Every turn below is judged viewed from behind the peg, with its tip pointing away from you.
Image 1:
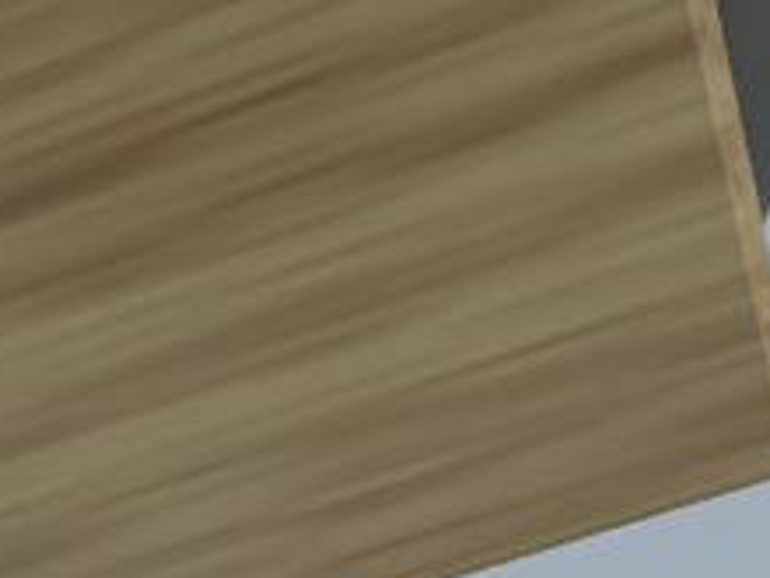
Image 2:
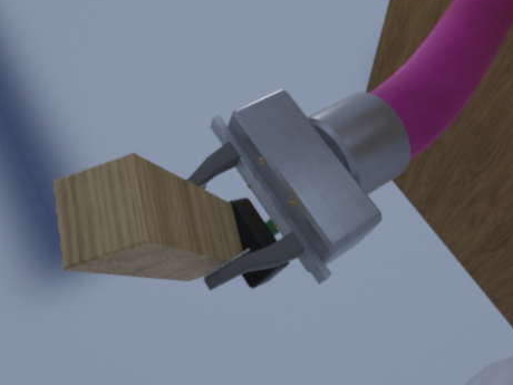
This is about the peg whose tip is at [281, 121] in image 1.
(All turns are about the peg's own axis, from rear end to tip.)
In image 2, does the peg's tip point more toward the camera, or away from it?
toward
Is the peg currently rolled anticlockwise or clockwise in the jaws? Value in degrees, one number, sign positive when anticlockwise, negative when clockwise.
19
